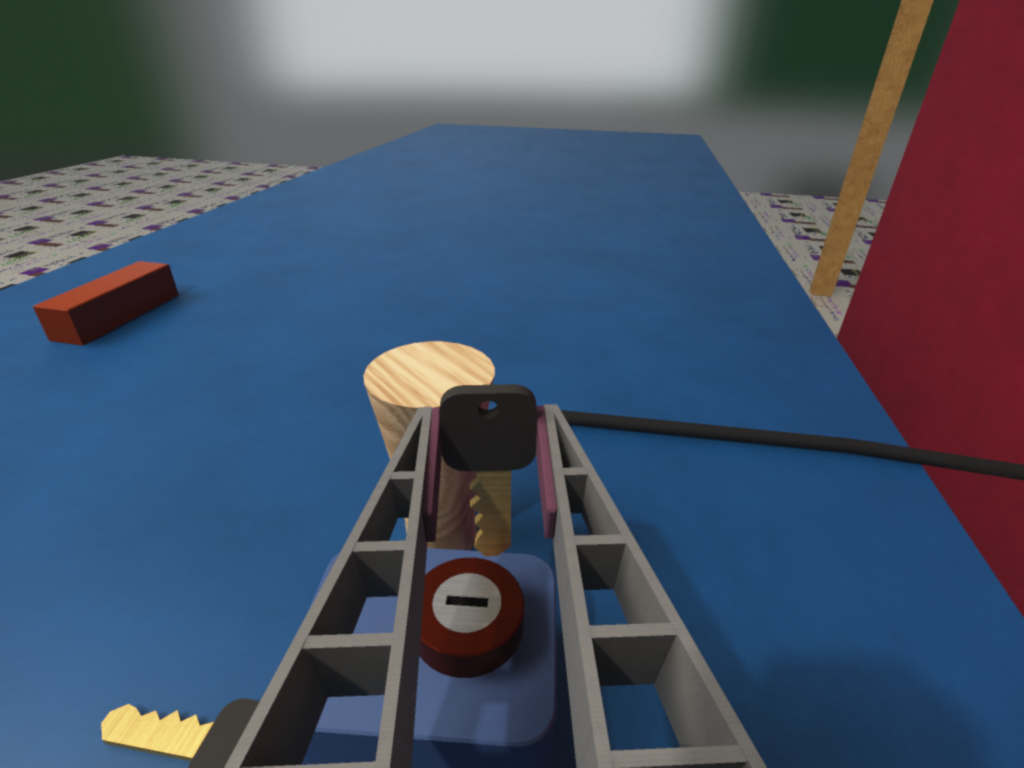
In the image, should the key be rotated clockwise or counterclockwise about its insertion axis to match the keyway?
clockwise
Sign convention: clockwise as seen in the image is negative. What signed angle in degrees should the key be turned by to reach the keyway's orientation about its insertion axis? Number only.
-6.2
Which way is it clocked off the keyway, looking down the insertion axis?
Counterclockwise
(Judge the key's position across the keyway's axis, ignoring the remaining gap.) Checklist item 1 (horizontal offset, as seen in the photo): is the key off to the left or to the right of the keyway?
Right
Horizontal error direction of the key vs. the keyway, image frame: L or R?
R
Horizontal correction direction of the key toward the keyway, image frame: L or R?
L
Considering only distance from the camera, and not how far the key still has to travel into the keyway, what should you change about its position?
Move it closer to the camera
